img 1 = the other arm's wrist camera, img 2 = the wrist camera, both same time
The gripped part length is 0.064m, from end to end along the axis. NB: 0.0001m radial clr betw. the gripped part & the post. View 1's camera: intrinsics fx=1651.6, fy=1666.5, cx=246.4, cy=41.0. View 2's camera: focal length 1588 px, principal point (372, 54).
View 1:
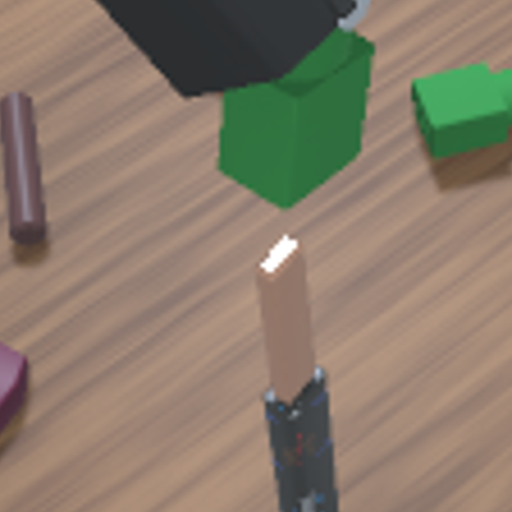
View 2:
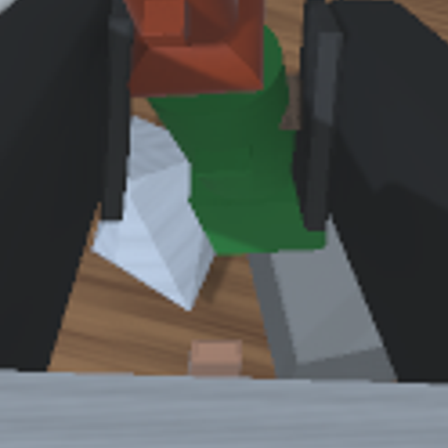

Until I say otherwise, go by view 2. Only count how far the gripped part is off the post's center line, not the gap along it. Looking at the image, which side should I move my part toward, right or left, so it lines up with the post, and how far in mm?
Left, 3 mm

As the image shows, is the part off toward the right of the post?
Yes

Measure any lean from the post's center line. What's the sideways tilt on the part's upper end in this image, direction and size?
Left, 14°

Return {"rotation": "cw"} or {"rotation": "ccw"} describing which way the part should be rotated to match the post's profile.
{"rotation": "ccw"}

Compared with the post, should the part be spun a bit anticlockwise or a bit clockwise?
anticlockwise

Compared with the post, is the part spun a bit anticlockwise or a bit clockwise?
clockwise

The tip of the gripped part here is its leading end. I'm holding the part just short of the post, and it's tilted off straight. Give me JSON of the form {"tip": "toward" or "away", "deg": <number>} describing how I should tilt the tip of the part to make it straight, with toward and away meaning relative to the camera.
{"tip": "toward", "deg": 3}

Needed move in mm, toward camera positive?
9 mm

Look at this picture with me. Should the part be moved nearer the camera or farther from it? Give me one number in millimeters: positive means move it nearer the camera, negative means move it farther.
+9 mm
